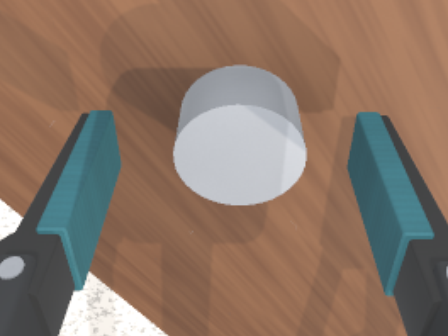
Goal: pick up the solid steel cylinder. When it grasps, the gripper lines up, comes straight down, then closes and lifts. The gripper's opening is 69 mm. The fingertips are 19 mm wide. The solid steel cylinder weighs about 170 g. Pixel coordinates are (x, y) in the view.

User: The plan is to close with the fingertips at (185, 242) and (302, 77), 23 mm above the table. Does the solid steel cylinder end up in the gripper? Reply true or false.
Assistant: false
